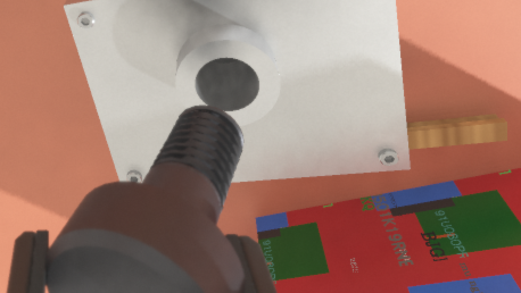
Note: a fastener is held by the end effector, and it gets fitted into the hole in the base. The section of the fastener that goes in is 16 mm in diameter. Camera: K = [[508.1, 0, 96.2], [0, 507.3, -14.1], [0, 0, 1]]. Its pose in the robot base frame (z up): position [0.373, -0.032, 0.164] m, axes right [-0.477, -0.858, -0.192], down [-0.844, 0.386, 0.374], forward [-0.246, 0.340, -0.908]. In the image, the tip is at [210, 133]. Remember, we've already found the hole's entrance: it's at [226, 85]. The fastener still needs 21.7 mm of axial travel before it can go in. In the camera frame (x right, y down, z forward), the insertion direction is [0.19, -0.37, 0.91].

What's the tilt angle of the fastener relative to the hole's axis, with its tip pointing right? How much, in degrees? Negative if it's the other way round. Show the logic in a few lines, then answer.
Tip at [210, 133]
30 mm back along its center line: [166, 228]
If it were straight, that would be at [212, 241]
The difference has a component of 44.9 px left
At about 5.7 px/mm, that's 44.9 / 5.7 = 7.9 mm
Its tail end leans asin(7.9 / 30) = 15° that way, so its tip points right
Final answer: 15
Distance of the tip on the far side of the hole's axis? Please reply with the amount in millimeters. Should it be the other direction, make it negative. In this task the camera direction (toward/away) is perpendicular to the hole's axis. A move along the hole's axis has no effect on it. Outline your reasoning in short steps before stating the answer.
Tip at [210, 133], hole at [226, 85]
Gap along the axis ≈ 21.7 mm
Pushed straight in, it lands at [209, 82]
Its miss has a component of 2.9 px to the near side
Scale that way ≈ 3.21 px/mm
Offset = 2.9 / 3.21 = 0.9 mm
Final answer: -0.9
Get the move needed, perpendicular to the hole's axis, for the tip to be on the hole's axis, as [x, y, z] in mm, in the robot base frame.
[-2.5, -3.9, 0.0]
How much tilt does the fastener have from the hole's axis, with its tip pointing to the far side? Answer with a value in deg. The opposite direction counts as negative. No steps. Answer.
3
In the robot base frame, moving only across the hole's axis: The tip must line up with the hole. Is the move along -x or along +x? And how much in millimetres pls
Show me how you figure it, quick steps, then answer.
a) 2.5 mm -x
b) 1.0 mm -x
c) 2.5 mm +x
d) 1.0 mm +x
Move right ≈ 4.6 mm, along [-0.37, -0.93, 0.00]
Move to the far side ≈ 0.9 mm, along [-0.93, 0.37, 0.00]
x: 4.6 × -0.37 + 0.9 × -0.93 = -2.5 mm
Final answer: a
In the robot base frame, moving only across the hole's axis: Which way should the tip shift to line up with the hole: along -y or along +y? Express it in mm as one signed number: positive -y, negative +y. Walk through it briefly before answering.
Move right ≈ 4.6 mm, along [-0.37, -0.93, 0.00]
Move to the far side ≈ 0.9 mm, along [-0.93, 0.37, 0.00]
y: 4.6 × -0.93 + 0.9 × 0.37 = -3.9 mm
Final answer: 3.9
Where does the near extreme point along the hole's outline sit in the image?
[225, 57]
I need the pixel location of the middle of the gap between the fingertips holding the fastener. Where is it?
[136, 241]
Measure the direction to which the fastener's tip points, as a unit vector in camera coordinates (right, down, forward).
[0.45, -0.33, 0.83]
